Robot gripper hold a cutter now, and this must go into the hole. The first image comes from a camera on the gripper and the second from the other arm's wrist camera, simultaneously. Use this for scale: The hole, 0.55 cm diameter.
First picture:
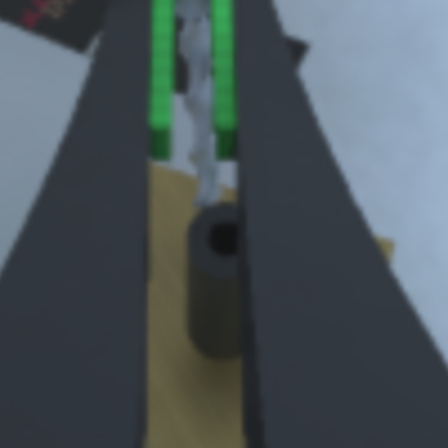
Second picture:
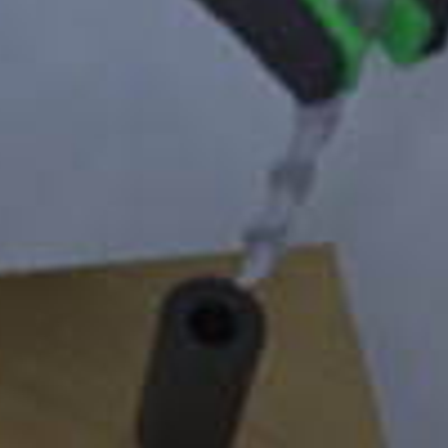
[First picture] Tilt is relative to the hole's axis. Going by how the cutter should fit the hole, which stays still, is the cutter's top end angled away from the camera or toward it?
The top end is angled 2 degrees away from the camera.
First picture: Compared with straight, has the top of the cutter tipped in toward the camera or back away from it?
It has tipped 2 degrees back away from the camera.
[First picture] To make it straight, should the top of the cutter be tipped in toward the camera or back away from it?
It should be tipped 2 degrees in toward the camera.
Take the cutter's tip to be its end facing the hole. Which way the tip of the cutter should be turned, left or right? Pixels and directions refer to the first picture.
It should be turned to the left.
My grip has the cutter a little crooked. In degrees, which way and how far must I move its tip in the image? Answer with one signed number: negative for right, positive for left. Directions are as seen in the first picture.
3°
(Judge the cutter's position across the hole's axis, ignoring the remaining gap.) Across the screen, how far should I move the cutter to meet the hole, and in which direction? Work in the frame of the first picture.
2.9 mm to the right
